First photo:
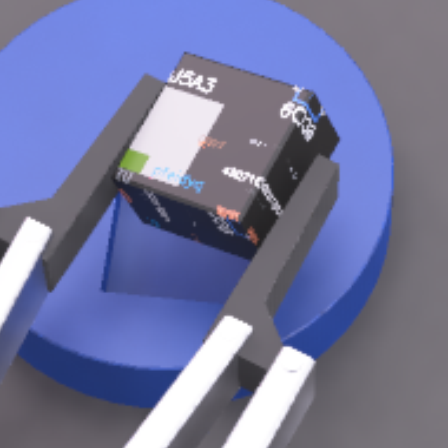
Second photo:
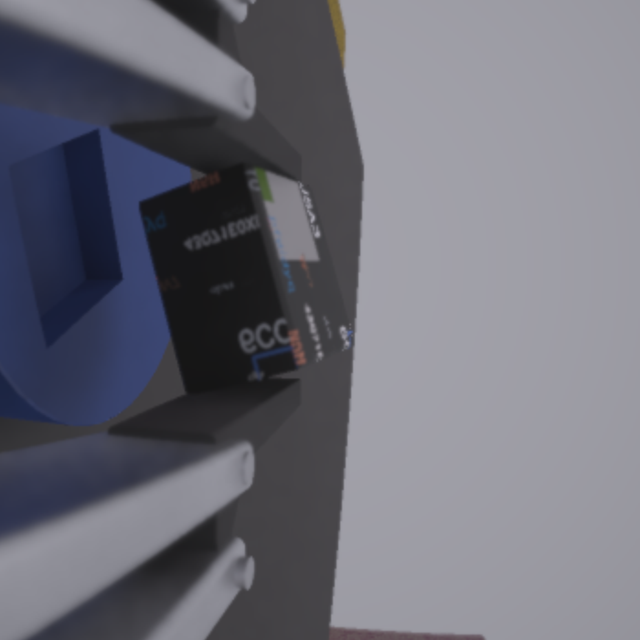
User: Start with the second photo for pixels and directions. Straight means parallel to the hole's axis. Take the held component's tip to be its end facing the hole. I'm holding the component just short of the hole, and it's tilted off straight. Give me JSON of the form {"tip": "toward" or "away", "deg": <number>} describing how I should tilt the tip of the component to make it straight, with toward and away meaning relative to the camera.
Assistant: {"tip": "toward", "deg": 6}

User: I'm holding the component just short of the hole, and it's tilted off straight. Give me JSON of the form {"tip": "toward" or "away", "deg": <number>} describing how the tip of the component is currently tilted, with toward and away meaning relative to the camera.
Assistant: {"tip": "away", "deg": 6}

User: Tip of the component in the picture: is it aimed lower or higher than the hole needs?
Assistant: lower

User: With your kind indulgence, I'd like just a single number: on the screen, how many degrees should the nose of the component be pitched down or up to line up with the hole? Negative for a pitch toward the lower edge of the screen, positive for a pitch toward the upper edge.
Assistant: +16°

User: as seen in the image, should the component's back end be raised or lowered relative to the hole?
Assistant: it should be lowered.

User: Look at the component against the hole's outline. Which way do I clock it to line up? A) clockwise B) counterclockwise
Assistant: B

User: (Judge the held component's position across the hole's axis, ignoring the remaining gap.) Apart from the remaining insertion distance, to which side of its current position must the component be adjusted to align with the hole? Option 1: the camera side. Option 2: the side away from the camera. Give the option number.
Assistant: 1

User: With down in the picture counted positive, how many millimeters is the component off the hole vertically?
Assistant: 13 mm

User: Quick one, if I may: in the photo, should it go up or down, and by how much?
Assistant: Up, 13 mm
